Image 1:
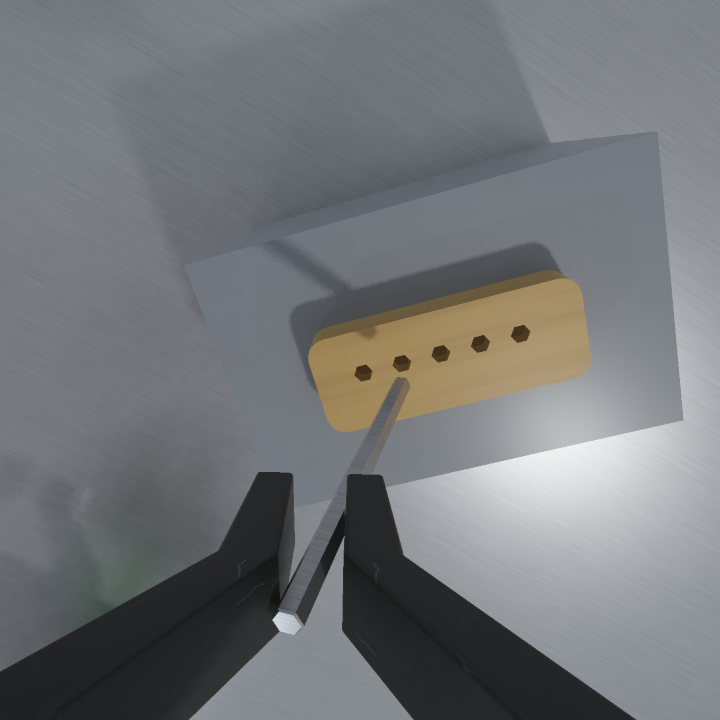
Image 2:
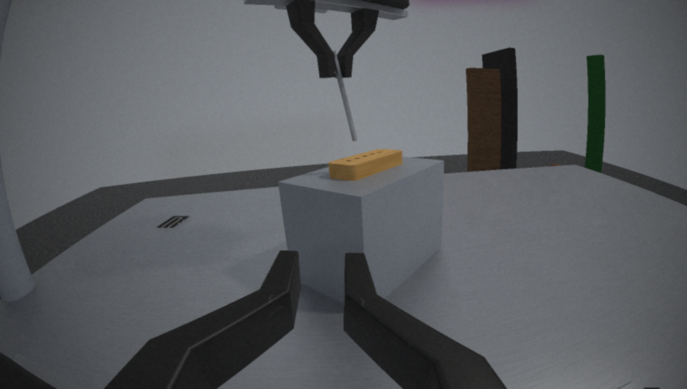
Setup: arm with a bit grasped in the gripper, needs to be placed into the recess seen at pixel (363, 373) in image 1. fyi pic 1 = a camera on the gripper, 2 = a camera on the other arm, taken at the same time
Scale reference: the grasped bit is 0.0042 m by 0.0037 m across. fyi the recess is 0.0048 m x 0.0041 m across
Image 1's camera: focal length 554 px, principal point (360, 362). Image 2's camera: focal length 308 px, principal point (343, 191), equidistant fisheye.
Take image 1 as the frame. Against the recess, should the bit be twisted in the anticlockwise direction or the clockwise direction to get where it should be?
anticlockwise

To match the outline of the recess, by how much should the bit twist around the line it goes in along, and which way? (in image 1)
Anticlockwise, 17.0°.

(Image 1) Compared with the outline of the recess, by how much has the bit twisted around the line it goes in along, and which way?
Clockwise, 17.0°.

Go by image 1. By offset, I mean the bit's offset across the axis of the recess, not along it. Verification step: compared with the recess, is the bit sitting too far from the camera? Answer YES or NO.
NO

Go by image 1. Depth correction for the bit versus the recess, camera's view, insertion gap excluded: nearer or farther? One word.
farther

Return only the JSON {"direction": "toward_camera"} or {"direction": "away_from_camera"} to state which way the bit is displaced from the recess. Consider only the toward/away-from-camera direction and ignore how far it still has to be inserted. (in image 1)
{"direction": "toward_camera"}

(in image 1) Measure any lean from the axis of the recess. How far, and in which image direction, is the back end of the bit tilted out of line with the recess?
14.4° to the left

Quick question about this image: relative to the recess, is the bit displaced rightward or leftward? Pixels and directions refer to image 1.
It's displaced rightward.

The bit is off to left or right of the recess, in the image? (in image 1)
Right

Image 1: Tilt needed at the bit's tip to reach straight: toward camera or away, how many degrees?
Away, 3.1°

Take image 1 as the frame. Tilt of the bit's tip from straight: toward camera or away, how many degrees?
Toward, 3.1°

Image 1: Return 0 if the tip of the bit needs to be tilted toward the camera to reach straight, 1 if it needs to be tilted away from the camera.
1
